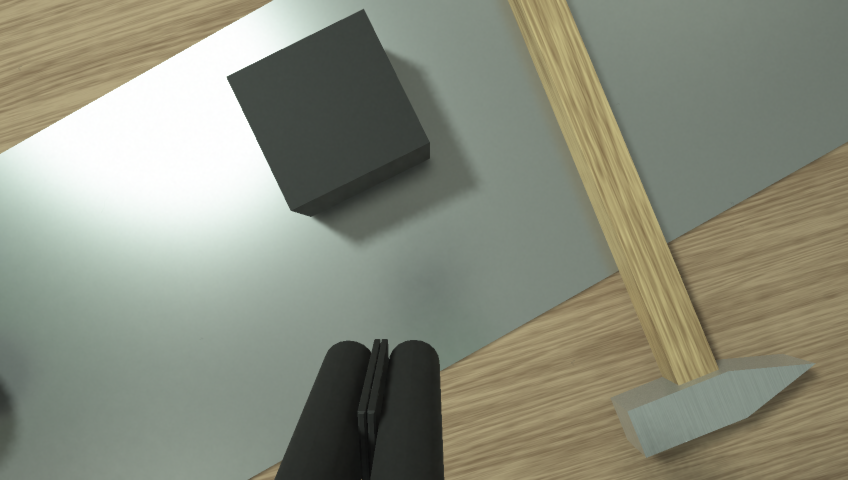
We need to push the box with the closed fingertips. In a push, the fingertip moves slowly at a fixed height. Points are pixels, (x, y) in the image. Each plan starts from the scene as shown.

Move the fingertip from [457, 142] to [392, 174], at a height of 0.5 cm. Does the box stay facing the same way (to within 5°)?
No.

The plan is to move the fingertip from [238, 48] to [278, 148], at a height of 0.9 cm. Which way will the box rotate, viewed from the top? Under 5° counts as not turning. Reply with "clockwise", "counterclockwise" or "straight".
counterclockwise

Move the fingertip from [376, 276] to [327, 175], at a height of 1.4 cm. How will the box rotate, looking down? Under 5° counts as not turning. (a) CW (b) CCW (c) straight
a

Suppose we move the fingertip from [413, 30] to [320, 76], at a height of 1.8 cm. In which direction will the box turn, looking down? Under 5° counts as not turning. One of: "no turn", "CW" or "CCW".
CCW

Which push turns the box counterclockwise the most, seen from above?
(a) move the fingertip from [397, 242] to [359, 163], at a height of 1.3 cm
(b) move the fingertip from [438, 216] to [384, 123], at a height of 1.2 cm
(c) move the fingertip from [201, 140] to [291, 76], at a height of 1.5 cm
(b)

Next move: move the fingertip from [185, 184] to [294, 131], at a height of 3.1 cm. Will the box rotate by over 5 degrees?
No

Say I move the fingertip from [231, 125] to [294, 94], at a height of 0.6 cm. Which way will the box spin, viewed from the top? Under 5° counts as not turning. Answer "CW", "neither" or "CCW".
CW

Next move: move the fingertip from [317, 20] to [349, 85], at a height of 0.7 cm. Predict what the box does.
It slides, and turns clockwise by about 20° (seen from above).
